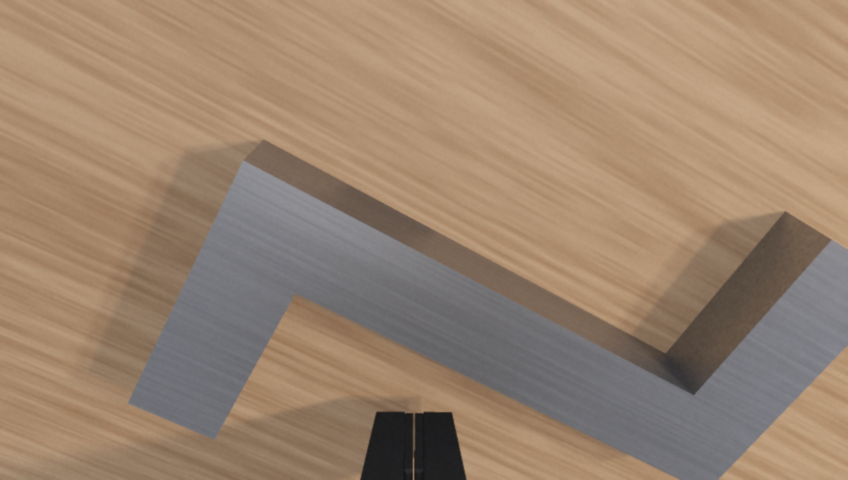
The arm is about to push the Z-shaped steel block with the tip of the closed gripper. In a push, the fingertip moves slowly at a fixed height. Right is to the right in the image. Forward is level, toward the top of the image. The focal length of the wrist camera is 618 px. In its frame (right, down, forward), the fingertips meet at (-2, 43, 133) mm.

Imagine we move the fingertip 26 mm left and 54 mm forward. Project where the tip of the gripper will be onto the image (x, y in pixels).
(268, 201)

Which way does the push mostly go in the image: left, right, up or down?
up

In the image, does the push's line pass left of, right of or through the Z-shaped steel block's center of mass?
Left of it

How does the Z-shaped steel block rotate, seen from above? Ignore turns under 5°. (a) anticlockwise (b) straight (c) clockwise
c
